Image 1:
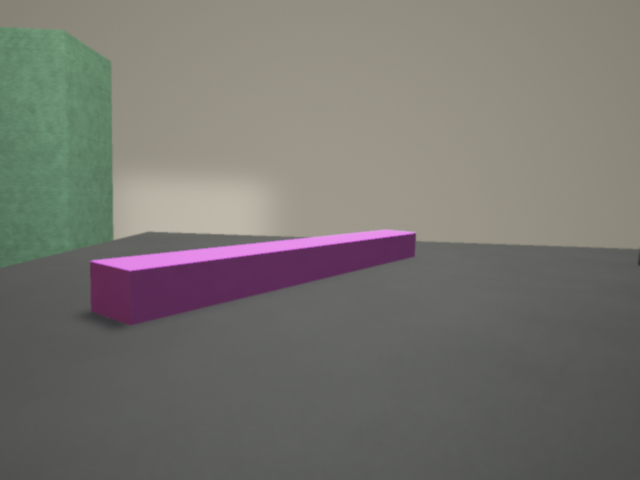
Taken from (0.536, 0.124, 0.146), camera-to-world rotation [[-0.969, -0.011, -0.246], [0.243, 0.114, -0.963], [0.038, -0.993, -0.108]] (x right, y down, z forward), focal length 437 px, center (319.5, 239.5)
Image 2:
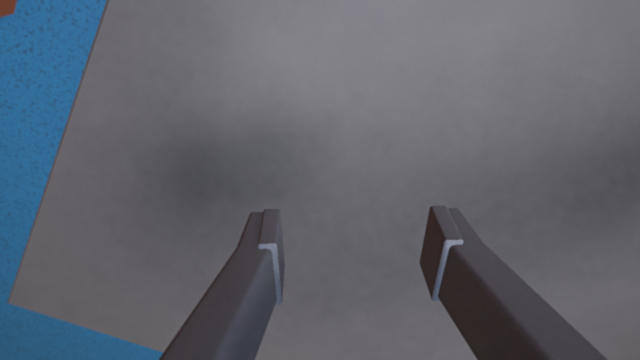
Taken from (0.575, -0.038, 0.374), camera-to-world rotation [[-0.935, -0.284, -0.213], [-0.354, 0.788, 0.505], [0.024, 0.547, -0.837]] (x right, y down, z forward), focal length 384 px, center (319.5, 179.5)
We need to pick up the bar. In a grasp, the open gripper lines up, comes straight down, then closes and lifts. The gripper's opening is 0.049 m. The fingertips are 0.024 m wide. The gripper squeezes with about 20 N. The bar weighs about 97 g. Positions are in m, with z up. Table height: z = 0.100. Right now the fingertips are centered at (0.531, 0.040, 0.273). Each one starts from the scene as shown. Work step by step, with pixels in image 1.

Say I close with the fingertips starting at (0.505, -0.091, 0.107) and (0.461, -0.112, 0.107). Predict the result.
Open fingertips: (272, 268) and (344, 261)
Their height above the table: 0.007 m
Way in: a finger hits the bar at (336, 240).
Answer: A finger hits the bar on the way in.

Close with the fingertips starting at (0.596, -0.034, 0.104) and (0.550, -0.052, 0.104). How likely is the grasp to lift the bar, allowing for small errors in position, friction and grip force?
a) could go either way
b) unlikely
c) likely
Open fingertips: (19, 309) and (172, 294)
Their height above the table: 0.004 m
Way in: a finger hits the bar at (174, 254).
Answer: b

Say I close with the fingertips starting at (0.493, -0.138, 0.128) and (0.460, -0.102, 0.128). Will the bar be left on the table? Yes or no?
Open fingertips: (282, 220) and (353, 226)
Their height above the table: 0.028 m
Way in: clear.
Between the pads: nothing. They close 0.010 m short of it.
Answer: Yes
